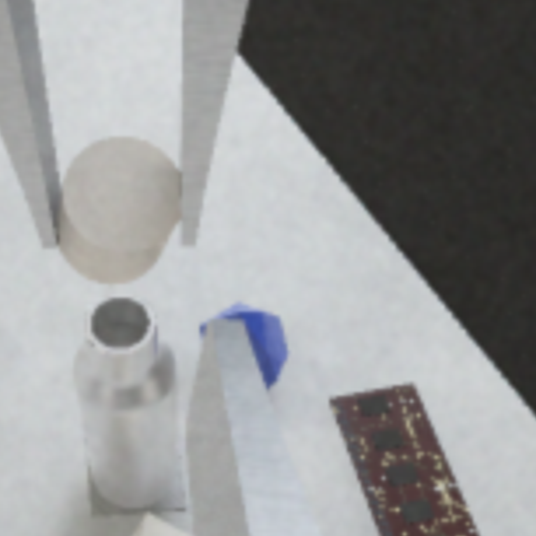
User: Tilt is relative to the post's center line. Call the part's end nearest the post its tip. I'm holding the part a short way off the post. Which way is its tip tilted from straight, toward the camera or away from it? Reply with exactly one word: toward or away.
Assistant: away

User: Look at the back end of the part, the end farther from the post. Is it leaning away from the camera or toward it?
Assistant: Toward it

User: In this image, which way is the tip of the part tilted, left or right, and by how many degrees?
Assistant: Left, 8 degrees
